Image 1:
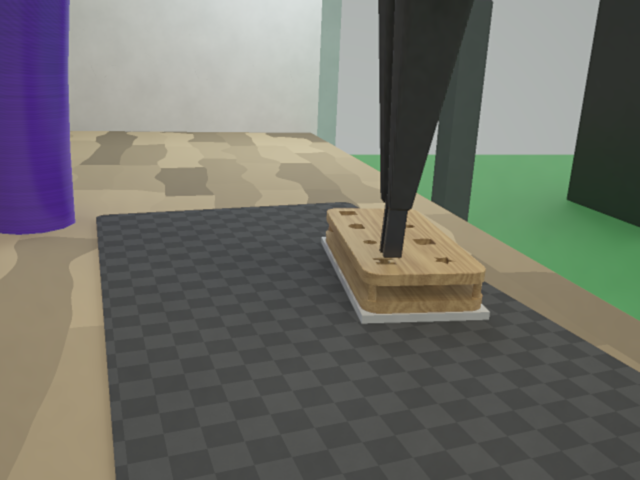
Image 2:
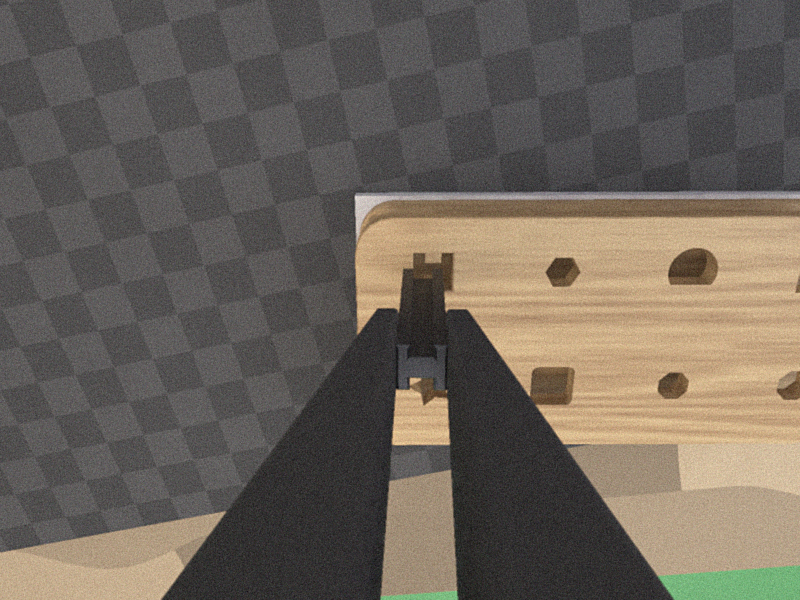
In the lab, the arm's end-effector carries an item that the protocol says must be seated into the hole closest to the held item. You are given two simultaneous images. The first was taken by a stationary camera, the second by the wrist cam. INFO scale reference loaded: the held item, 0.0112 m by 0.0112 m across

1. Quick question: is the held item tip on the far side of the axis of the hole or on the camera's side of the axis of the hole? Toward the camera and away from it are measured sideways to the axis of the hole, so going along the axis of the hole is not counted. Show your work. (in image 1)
Image 1: tip at (390, 255), hole at (384, 261)
Image 2: tip at (422, 286), hole at (432, 272)
Let g be the gap along the axis, d the offset away from image 1's camera, and s the offset to the right in image 1
s ≈ 3.2 mm
In image 1 it looks 3.9 mm out along the axis: 0.95 g + 0.33 d = 3.9
In image 2 it looks -3.5 mm across the axis (right is positive): 0.9 d - 0.43 s = -3.5
Solving: g = 4.9 mm, d = -2.4 mm
=> camera's side

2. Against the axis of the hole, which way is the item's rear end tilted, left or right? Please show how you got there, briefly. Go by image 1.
Tip at (390, 255)
20 mm back along its center line: (394, 223)
If it were straight, that would be at (392, 223)
The difference has a component of 1.7 px right
At about 1.7 px/mm, that's 1.7 / 1.7 = 1.0 mm
Its rear end leans asin(1.0 / 20) = 3° that way, so its tip points left
=> right

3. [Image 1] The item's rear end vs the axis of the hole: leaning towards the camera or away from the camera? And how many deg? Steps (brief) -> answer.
If it were straight, the item would be seen about 72° from end-on
It's seen about 70° from end-on
Its rear end leans 72 - 70 = 2° towards the camera, so its tip points away from the camera
=> towards, 2°
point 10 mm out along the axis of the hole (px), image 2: (434, 284)
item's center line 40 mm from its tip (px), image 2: (421, 352)
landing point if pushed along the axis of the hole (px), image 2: (422, 280)
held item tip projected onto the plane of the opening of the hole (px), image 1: (389, 262)
